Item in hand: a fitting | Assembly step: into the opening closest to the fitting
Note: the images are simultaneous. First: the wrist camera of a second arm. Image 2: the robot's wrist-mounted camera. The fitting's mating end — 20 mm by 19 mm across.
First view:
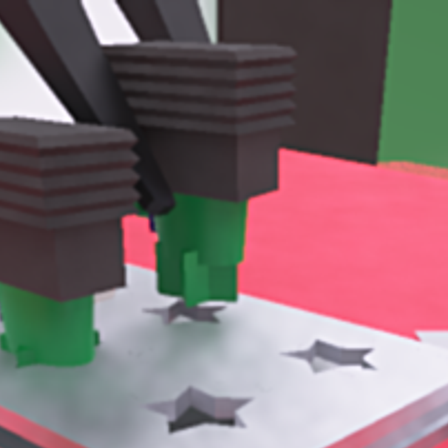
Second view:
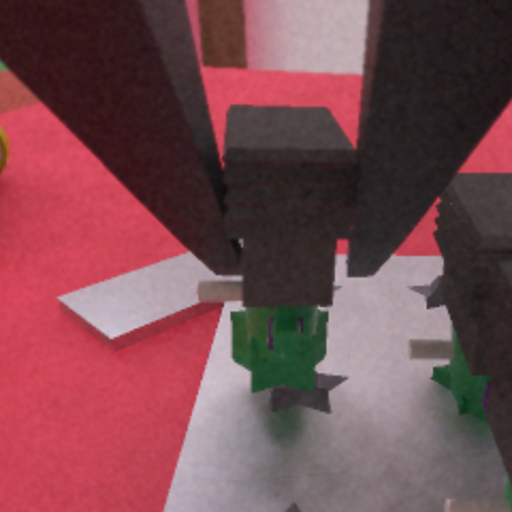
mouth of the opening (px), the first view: [186, 312]
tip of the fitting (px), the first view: [202, 294]
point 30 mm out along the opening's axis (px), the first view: [183, 174]
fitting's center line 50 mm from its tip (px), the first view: [194, 47]
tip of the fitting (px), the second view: [280, 369]
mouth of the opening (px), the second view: [300, 386]
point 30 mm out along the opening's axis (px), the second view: [298, 256]
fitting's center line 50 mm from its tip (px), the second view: [285, 125]
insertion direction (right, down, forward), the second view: [-0.01, 0.88, 0.48]
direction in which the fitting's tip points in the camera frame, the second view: [-0.05, 0.88, 0.47]
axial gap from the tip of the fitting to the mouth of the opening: 3.6 mm
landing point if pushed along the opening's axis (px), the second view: [280, 383]
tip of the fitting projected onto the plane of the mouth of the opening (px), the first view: [202, 310]
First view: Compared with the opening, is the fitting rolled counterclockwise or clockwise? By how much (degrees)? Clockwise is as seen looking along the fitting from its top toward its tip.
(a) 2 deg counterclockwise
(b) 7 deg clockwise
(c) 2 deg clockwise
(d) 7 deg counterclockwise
d
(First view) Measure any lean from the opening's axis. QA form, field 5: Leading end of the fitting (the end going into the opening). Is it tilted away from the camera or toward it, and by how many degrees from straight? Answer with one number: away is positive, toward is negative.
2°
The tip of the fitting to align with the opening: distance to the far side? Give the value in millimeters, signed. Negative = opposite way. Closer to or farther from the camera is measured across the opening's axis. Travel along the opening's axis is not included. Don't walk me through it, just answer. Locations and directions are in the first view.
-2.2
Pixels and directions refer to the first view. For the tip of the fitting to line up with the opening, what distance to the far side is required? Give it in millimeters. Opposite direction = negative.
-2.2
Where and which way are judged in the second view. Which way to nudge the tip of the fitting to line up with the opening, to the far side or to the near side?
near side
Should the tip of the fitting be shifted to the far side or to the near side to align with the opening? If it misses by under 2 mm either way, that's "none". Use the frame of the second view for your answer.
none
